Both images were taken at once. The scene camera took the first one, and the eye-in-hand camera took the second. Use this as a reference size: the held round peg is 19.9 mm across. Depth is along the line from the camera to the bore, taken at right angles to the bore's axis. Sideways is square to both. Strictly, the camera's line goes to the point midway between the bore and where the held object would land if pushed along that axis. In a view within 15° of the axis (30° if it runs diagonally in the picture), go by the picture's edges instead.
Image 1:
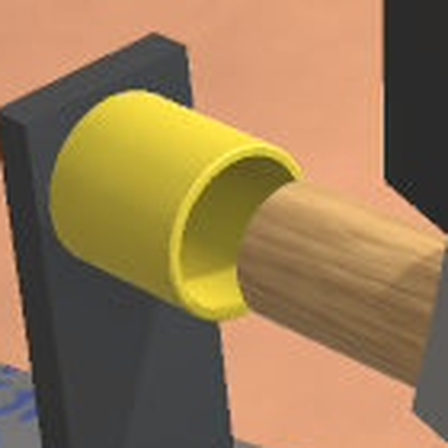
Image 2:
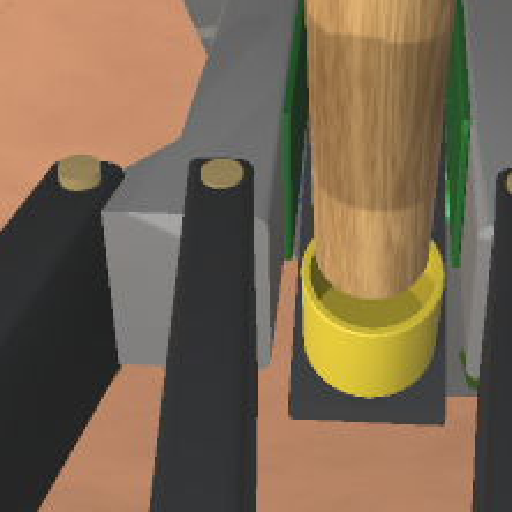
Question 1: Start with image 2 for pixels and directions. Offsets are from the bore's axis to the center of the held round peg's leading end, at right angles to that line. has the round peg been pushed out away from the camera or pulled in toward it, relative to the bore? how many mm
pulled in toward the camera, 0.8 mm
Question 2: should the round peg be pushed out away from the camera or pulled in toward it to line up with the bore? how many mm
pushed out away from the camera, 0.8 mm
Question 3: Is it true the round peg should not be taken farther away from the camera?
No
